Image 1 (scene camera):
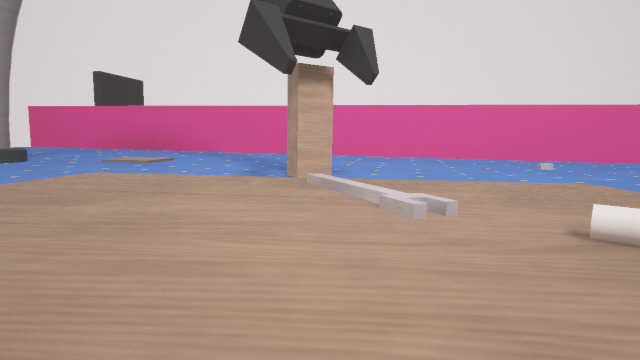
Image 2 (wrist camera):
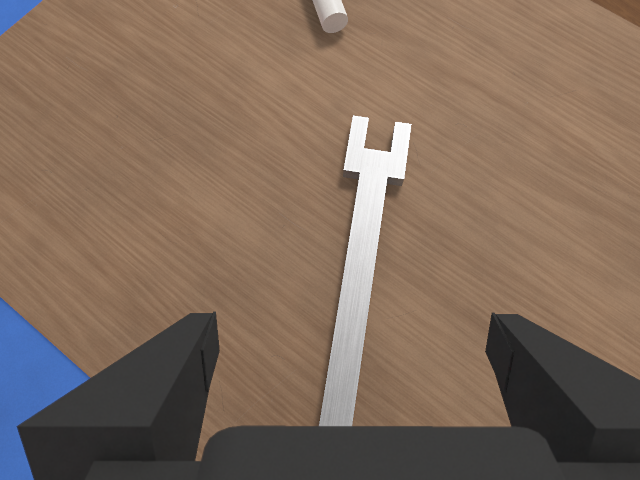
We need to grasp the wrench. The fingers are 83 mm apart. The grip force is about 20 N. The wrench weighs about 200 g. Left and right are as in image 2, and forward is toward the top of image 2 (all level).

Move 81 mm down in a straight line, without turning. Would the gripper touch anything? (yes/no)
yes
